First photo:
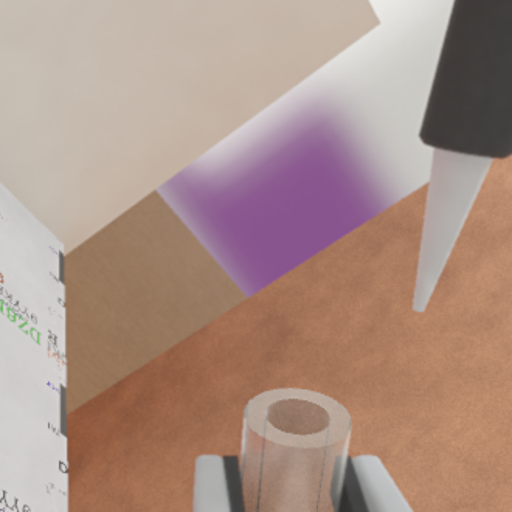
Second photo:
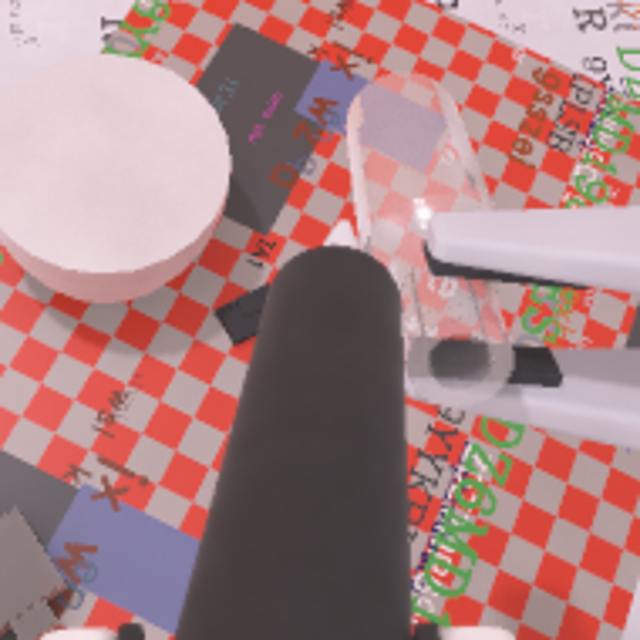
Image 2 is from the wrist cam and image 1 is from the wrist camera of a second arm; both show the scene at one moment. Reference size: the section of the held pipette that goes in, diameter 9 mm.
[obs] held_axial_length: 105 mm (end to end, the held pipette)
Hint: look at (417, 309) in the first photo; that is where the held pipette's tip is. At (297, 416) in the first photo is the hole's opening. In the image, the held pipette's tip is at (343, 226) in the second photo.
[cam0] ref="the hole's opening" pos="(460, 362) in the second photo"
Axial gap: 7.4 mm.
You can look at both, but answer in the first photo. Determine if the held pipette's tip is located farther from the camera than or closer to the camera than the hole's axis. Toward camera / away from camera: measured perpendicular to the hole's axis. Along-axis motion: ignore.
Farther

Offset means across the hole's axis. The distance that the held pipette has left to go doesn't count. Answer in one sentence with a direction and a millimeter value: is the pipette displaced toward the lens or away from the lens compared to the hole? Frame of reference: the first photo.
It is displaced 27 mm away from the lens.

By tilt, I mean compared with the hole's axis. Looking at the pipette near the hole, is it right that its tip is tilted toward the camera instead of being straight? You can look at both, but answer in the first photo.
Yes

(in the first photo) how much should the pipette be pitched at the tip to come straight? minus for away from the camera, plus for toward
-8°

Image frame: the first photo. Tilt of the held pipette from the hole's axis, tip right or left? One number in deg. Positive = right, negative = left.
-5

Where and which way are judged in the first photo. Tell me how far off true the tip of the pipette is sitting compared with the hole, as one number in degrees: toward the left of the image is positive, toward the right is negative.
5°
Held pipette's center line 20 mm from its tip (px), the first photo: (452, 190)
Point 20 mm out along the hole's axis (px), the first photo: (311, 291)
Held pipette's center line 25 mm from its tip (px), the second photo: (335, 301)
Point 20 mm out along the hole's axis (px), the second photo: (481, 449)
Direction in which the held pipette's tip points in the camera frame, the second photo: [0.04, -0.30, 0.95]
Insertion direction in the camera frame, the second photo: [-0.04, -0.43, 0.90]
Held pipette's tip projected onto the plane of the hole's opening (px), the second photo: (341, 201)
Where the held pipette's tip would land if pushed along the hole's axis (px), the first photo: (410, 348)
